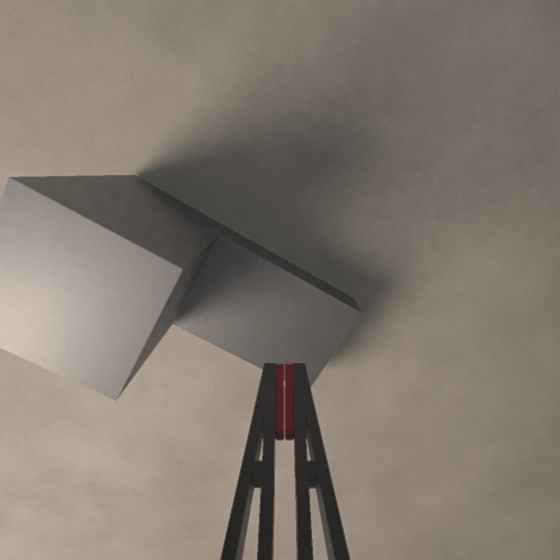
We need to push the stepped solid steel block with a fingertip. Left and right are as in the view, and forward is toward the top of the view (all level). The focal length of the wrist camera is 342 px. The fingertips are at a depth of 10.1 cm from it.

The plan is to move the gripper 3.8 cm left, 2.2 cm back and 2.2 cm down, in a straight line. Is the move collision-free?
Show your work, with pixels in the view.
Path of the gripper's tip: [284, 368] to [181, 387]
Height above the table: 4.4 cm to 2.3 cm
Nothing is in the way.
Answer: Yes
